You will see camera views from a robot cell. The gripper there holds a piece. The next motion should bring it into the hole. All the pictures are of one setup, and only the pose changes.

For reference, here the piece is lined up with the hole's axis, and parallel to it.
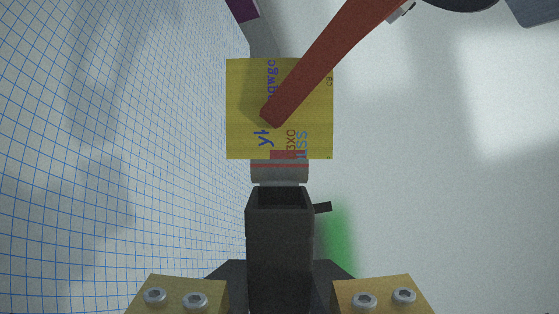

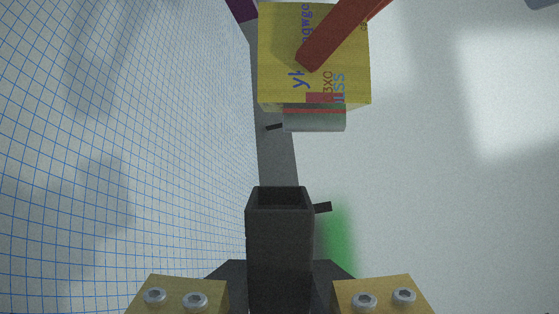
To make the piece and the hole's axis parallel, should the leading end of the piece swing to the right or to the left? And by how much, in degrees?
0°

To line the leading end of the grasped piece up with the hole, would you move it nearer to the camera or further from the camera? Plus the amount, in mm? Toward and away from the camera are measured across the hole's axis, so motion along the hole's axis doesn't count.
5 mm further

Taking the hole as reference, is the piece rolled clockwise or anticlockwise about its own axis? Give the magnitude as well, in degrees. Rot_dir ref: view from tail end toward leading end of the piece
0°
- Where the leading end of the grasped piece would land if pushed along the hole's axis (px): (308, 201)

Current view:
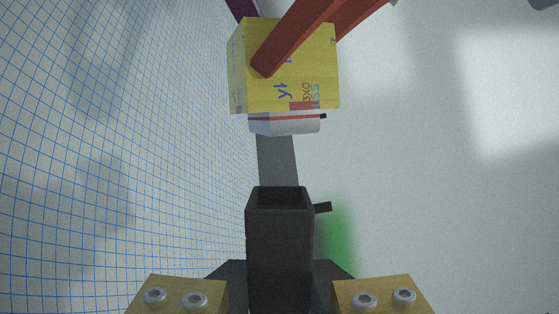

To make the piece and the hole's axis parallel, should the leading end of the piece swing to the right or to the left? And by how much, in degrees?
3° left

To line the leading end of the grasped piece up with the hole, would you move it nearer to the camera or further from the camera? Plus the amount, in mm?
5 mm nearer

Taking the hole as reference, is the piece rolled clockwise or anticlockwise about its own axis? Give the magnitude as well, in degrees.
20° anticlockwise
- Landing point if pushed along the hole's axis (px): (280, 192)

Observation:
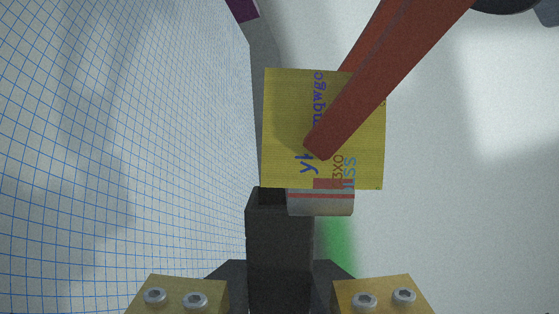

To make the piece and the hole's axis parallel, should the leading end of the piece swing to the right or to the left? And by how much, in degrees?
2° right

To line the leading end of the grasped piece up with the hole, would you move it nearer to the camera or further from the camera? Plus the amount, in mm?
11 mm further

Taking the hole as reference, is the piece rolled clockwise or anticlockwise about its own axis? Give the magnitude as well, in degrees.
0°
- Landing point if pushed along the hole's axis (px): (313, 208)

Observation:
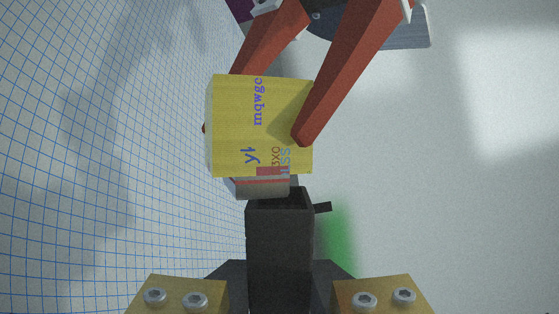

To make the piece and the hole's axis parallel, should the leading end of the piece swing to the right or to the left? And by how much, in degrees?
1° right

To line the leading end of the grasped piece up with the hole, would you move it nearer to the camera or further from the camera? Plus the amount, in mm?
1 mm nearer

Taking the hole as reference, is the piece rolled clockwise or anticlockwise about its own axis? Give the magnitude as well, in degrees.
19° anticlockwise
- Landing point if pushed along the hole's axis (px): (252, 196)

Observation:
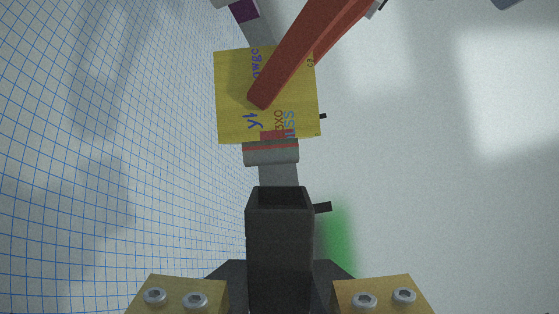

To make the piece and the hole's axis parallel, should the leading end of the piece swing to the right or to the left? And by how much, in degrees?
5° left

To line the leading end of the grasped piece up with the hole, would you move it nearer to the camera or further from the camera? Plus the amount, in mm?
2 mm nearer

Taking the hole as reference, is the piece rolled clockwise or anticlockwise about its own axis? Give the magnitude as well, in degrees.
0°
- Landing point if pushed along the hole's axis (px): (273, 194)

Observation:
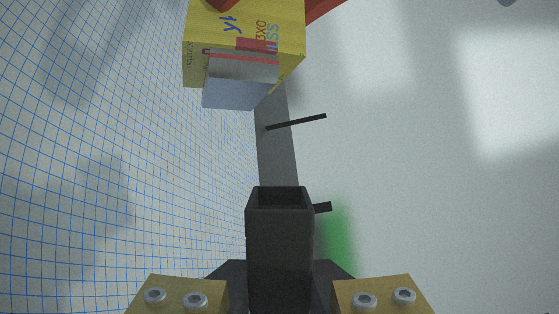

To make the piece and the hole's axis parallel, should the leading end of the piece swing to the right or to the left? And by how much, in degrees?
1° right

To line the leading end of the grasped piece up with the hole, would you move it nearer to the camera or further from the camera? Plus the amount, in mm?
14 mm further

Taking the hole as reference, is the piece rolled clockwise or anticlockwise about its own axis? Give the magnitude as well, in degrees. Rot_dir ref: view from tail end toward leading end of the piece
19° anticlockwise
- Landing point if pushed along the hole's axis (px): (236, 211)

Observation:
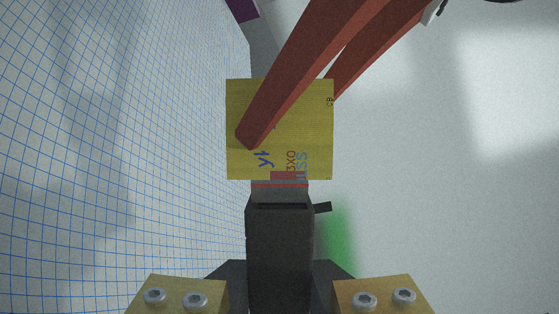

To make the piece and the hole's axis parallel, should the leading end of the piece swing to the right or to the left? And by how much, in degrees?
0°

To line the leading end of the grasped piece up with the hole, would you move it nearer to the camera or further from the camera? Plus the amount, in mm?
0 mm

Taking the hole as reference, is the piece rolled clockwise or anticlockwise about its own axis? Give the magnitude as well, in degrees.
0°
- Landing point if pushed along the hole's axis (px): (279, 196)
